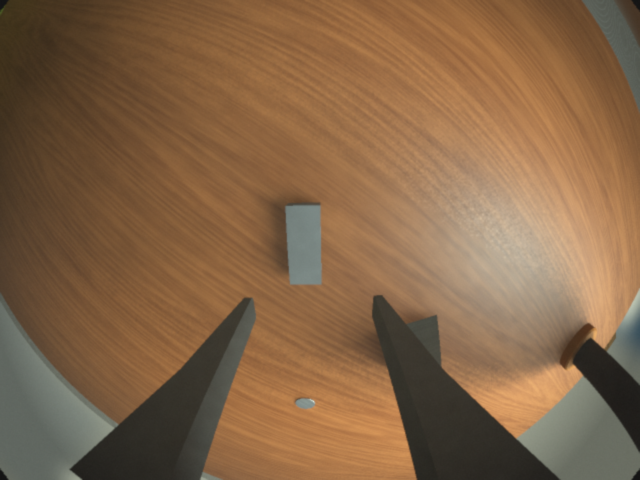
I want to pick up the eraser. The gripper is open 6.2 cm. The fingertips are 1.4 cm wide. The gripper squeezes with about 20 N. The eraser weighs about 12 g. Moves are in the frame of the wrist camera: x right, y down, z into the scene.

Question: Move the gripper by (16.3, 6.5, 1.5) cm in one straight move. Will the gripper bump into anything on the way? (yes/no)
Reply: no
